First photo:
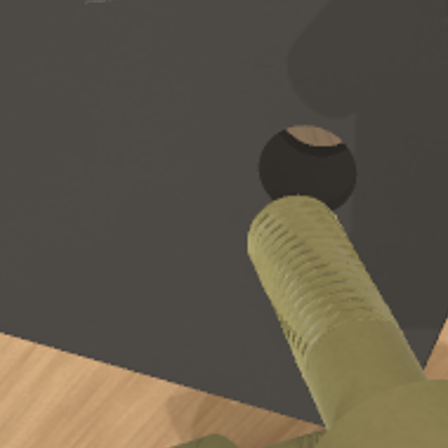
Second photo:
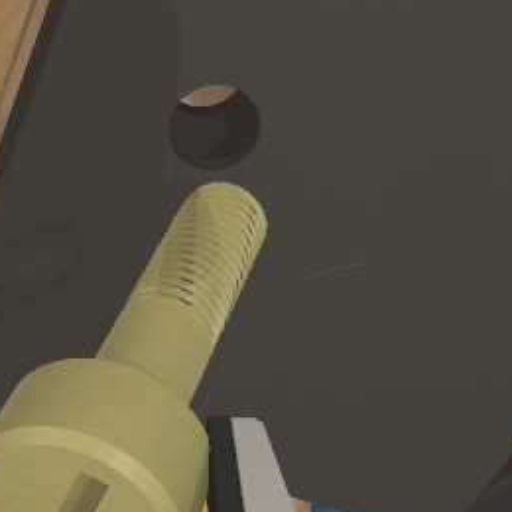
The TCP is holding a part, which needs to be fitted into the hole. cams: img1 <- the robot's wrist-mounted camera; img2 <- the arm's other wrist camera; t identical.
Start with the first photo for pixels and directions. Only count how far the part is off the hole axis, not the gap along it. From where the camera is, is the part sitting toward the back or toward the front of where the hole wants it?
front

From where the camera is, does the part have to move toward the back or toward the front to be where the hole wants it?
back

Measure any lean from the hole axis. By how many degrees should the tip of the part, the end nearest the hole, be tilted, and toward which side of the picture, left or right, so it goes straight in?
19° to the right

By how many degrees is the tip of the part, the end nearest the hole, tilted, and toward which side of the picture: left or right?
19° to the left

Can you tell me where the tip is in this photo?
(293, 236)

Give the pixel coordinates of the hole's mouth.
(307, 171)

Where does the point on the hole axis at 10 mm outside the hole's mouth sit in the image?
(300, 213)

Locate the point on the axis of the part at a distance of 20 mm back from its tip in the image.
(345, 339)

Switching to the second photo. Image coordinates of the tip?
(224, 219)

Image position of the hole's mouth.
(214, 128)

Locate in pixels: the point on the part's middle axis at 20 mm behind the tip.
(174, 317)

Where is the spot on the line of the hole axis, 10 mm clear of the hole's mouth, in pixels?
(221, 167)

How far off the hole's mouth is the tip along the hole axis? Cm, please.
1.8 cm

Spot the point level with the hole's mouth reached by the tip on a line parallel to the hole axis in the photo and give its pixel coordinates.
(211, 143)

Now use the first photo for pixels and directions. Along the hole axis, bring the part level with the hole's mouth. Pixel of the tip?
(308, 156)
